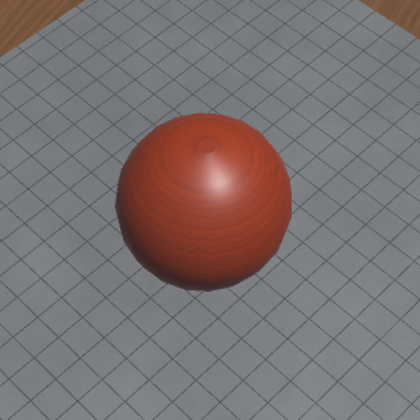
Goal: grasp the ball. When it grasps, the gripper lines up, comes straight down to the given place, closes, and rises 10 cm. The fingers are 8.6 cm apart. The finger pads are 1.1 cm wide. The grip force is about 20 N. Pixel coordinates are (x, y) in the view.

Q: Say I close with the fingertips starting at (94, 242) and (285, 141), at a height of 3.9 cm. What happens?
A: It's held firmly, and lifts cleanly.
